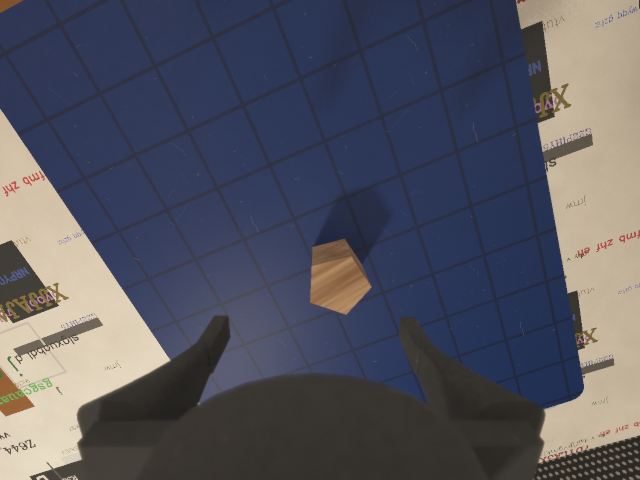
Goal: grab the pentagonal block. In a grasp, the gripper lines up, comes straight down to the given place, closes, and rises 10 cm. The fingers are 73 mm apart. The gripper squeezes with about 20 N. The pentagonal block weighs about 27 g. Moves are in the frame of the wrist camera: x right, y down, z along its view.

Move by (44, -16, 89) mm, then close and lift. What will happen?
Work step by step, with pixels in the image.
Open fingertips: (327, 268) and (423, 269)
Their height above the table: 10 mm
Way in: a finger hits the pentagonal block at (320, 278).
Answer: A finger hits the pentagonal block on the way in.
